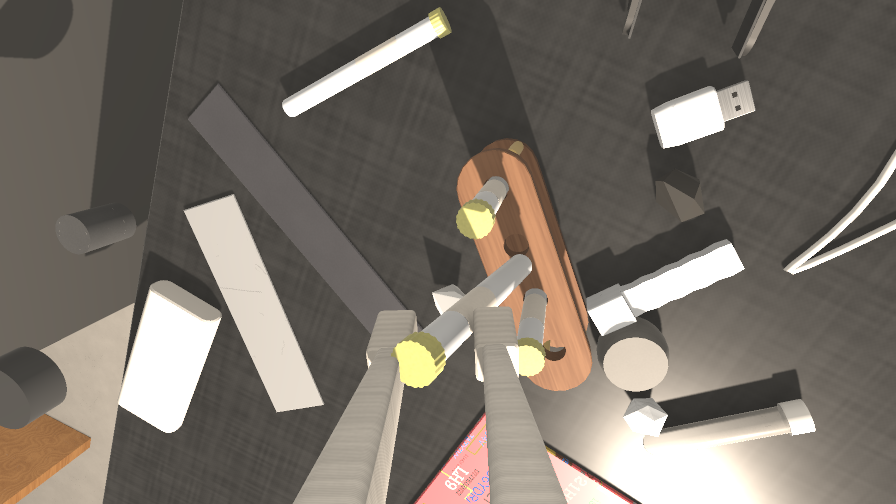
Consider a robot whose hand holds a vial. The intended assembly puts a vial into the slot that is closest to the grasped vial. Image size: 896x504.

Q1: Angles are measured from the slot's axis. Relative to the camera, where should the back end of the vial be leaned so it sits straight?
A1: Away from the camera
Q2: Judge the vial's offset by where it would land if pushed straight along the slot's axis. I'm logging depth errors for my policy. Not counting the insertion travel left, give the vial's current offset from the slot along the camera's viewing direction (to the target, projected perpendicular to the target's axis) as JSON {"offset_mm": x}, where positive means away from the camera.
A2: {"offset_mm": 2.7}
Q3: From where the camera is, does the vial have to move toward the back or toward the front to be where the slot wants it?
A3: front
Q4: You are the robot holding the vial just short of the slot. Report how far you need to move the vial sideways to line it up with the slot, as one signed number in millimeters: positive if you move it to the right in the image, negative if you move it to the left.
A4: -3.6 mm
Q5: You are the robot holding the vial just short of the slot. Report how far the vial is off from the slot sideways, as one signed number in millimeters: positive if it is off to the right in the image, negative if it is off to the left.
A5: +3.6 mm
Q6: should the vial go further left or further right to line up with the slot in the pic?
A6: further left
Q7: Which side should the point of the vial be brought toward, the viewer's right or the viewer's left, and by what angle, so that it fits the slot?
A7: The viewer's left, 12°
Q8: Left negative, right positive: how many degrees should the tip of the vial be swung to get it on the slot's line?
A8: -12°
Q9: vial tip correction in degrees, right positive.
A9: -12
